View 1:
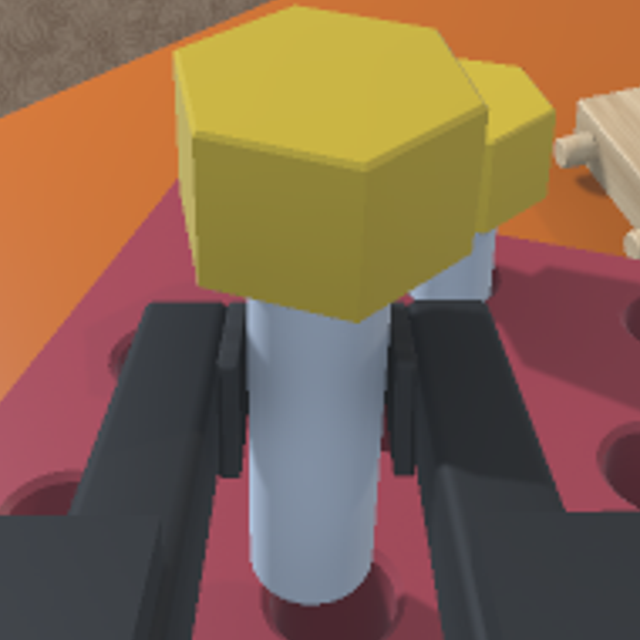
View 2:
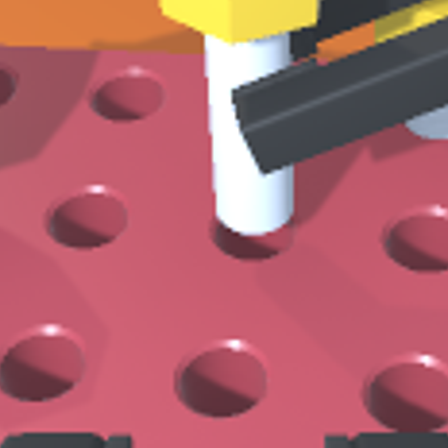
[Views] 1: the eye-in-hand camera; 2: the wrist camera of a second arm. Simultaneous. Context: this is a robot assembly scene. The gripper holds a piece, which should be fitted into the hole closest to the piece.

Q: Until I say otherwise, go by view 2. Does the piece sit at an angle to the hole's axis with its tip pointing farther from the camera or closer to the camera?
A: Closer
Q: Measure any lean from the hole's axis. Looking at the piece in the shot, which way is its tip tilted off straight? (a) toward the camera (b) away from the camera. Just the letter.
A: a
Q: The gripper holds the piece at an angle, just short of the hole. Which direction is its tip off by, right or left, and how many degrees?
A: Left, 2 degrees
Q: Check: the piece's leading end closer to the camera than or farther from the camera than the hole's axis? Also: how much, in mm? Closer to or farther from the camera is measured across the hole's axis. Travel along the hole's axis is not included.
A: 3 mm closer
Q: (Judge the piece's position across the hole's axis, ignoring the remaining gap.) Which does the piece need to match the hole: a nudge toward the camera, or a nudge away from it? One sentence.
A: It needs a nudge away from the camera.
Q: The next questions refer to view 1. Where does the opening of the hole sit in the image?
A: (333, 594)
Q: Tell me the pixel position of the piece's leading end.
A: (311, 555)
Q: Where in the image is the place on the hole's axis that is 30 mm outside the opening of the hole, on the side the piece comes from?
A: (334, 425)
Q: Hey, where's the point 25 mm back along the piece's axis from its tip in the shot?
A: (315, 414)
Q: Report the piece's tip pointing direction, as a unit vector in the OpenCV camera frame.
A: [-0.03, 0.84, 0.54]
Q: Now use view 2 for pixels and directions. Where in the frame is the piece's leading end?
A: (255, 210)
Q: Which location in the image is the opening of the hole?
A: (255, 227)
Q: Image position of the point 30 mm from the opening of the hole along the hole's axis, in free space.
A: (245, 117)
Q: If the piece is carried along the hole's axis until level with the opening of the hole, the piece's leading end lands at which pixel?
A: (257, 237)
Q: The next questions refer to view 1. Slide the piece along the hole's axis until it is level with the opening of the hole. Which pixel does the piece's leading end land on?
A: (311, 595)
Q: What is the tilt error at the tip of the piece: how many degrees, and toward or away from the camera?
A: 2° away from the camera
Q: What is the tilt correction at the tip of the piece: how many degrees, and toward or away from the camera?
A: 2° toward the camera
